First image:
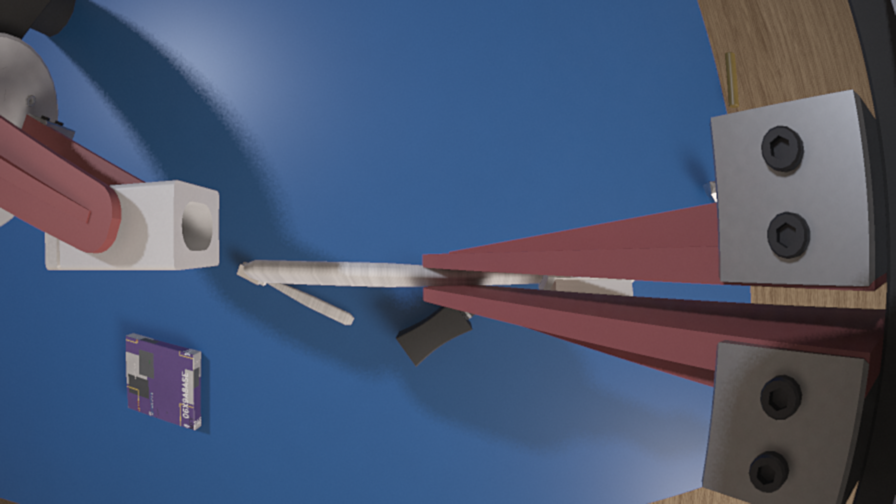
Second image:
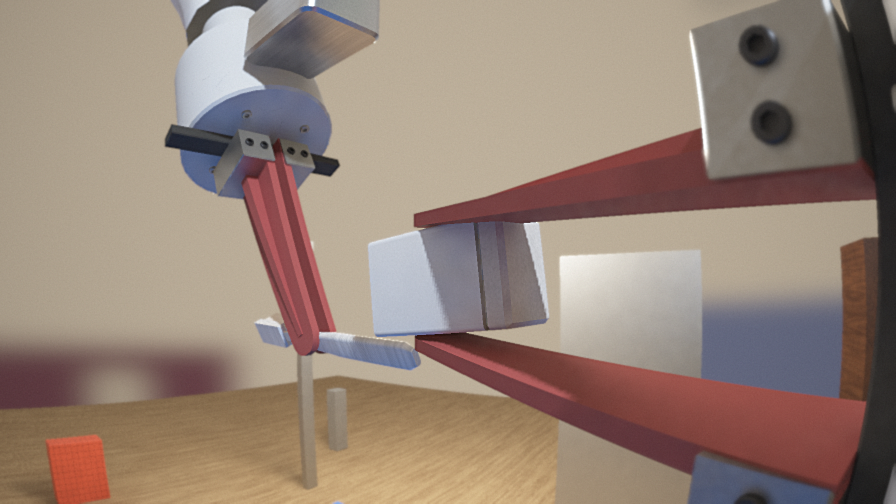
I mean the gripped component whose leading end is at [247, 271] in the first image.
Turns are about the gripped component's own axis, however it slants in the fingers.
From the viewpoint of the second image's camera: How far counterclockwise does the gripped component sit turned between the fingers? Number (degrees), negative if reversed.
25
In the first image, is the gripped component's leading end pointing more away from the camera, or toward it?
away
